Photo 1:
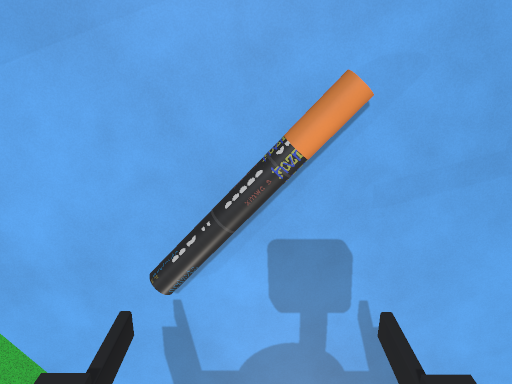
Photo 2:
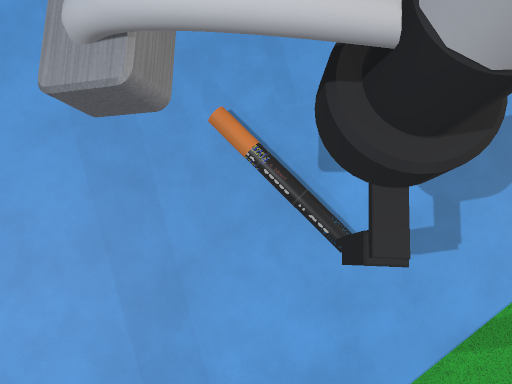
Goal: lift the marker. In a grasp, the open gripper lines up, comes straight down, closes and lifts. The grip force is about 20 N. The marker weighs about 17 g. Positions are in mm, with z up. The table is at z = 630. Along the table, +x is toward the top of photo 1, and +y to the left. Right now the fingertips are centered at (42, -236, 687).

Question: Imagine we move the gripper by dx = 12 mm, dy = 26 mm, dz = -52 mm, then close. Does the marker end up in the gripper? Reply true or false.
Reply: true

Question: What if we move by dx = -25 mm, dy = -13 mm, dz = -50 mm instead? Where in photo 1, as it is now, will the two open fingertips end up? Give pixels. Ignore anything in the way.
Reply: (191, 301) and (370, 302)
